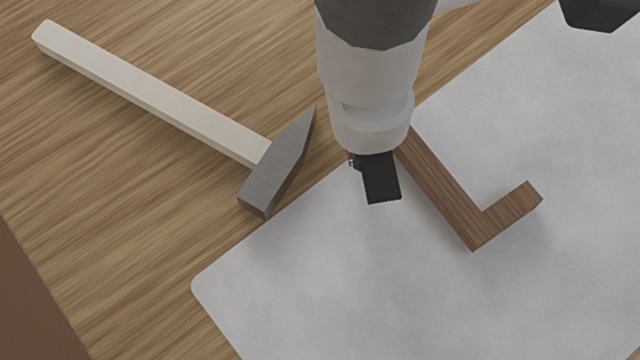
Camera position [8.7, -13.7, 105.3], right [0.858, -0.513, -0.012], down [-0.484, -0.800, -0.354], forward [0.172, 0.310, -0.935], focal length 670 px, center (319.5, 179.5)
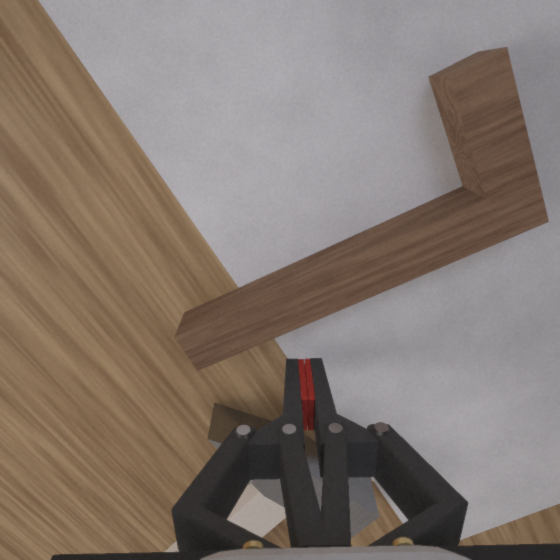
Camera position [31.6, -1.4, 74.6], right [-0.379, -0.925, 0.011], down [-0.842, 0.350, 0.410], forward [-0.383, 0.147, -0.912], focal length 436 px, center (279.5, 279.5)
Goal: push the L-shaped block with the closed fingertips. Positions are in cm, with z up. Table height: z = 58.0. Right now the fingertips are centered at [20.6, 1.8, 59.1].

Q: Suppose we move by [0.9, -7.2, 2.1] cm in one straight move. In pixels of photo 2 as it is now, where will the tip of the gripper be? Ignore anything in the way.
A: [487, 324]

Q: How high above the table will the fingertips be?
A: 3.2 cm

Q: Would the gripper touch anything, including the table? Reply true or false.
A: false
